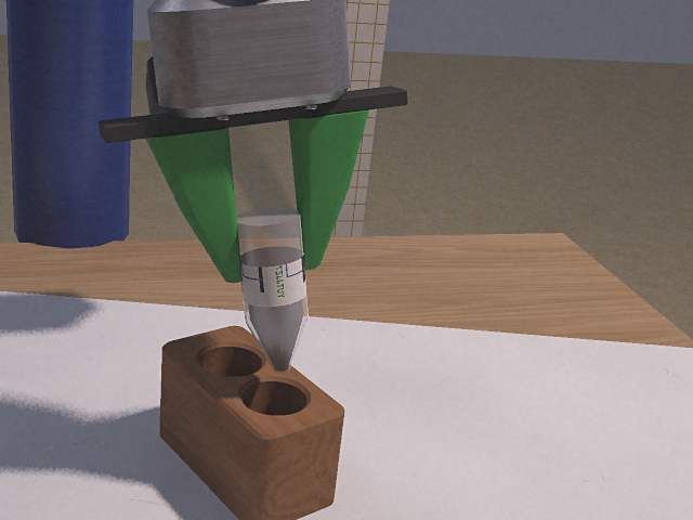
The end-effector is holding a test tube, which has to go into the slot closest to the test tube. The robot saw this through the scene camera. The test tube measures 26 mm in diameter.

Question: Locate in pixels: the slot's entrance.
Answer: [274, 395]
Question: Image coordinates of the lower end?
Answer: [281, 370]
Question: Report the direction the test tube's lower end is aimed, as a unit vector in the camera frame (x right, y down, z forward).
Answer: [0.06, 0.95, 0.31]
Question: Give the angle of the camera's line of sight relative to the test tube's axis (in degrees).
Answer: 65.6
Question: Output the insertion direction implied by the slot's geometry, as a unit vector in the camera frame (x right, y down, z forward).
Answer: [-0.10, 0.91, 0.40]
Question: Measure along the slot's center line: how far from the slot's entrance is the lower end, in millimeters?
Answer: 9.5 mm
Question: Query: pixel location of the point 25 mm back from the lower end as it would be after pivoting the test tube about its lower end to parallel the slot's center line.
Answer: [286, 317]
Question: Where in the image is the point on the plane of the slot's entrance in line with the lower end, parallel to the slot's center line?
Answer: [280, 389]
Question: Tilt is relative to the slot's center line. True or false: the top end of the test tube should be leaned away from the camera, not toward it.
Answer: False
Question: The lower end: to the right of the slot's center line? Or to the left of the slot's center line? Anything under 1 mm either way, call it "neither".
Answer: right
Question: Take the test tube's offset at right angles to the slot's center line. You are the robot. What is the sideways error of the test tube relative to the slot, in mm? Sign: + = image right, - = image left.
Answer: +2.1 mm
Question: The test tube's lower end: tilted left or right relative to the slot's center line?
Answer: right
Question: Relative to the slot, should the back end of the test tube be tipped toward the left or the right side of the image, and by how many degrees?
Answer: Toward the right side, 9.5 degrees
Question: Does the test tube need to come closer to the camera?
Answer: Yes.
